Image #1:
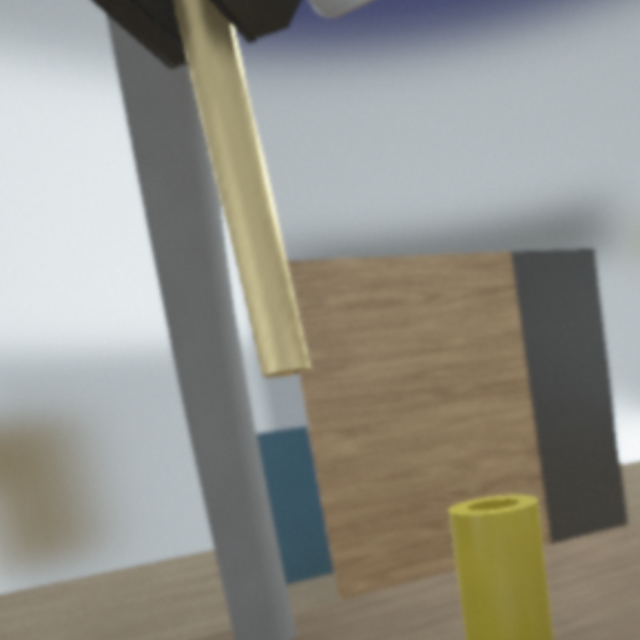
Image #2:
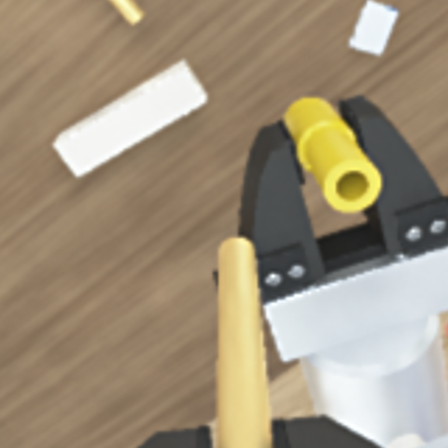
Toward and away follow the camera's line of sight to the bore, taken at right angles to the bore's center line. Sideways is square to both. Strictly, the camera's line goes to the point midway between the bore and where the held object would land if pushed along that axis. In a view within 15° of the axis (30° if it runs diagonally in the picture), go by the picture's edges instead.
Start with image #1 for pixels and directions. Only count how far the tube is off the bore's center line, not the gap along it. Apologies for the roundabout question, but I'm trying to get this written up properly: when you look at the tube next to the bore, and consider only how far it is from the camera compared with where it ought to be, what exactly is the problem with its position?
It's too far from the camera

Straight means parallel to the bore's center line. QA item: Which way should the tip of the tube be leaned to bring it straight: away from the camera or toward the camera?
The tip should be leaned 2° away from the camera.

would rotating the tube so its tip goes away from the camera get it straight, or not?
yes

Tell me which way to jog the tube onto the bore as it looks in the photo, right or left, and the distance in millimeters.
Right, 32.0 millimeters

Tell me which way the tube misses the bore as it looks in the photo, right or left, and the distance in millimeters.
Left, 32.0 millimeters

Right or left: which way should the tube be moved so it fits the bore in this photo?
right

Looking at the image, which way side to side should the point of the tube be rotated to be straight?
Left

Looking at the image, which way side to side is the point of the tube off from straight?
Right

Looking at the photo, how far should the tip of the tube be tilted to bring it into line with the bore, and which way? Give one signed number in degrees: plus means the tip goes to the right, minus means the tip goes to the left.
-4°
